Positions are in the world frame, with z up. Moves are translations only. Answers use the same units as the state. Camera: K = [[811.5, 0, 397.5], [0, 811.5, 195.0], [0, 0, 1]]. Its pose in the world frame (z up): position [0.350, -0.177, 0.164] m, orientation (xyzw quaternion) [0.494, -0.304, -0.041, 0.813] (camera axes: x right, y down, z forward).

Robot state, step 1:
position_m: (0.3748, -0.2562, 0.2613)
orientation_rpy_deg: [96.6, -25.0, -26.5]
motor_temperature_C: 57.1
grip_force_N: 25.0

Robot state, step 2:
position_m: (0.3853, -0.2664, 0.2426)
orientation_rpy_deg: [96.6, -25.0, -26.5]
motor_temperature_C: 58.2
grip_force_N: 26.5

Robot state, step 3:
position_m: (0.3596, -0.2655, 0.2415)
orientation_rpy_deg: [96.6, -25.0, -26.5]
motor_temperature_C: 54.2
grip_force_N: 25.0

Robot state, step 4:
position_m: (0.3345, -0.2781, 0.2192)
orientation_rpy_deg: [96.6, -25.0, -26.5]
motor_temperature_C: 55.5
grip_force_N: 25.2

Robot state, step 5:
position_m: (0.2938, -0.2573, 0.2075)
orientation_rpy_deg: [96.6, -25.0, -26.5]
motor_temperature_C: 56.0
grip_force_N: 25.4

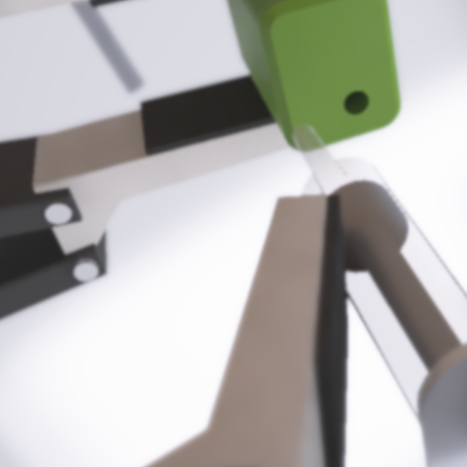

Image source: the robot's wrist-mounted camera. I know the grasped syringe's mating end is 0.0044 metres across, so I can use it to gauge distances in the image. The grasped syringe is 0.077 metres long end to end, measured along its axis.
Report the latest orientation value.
[96.6, -25.0, -26.5]
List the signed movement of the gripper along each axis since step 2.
(-0.0915, 0.0091, -0.0351)
